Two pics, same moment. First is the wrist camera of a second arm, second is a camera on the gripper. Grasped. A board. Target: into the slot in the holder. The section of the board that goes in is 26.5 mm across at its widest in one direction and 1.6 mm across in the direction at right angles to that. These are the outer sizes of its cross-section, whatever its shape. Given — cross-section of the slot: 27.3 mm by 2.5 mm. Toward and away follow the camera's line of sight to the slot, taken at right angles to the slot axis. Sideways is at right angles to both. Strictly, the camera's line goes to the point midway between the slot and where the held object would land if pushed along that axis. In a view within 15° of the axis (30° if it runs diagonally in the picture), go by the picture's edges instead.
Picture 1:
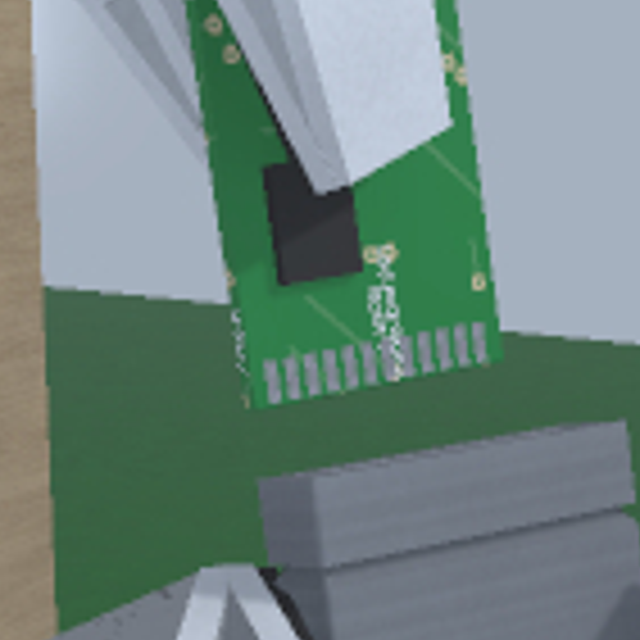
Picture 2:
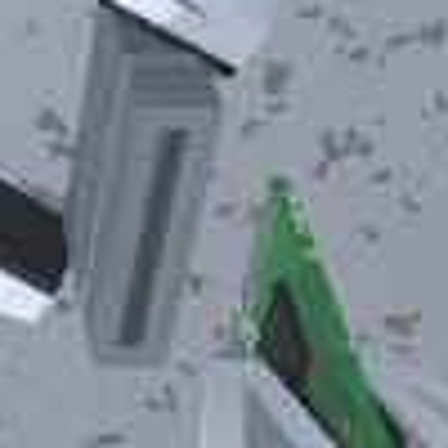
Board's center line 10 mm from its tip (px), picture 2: (271, 359)
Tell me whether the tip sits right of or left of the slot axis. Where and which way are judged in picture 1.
Left
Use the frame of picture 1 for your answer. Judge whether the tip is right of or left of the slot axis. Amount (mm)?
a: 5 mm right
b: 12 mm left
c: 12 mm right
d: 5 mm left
d
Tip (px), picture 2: (248, 288)
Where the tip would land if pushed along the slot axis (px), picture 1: (387, 452)
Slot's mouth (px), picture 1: (445, 449)
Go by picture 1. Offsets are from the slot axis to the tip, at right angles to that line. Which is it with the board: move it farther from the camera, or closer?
Move it closer to the camera, 7 mm.
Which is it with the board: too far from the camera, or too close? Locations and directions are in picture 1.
Too far from the camera, 7 mm.
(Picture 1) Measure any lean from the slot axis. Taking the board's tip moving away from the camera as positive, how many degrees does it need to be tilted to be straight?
-2°
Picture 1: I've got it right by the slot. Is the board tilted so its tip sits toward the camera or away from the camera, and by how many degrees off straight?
Tip away from the camera, 2°
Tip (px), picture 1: (378, 386)
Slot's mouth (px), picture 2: (154, 246)
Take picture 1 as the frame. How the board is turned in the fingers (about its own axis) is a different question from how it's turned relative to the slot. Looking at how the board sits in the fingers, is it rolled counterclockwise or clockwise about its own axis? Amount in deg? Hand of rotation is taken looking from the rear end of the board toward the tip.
0°
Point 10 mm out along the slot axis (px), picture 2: (173, 315)
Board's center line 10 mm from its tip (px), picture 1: (362, 272)
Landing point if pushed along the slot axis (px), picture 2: (235, 248)
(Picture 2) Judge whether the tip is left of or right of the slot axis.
Right
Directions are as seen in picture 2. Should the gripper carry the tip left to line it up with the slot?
Yes
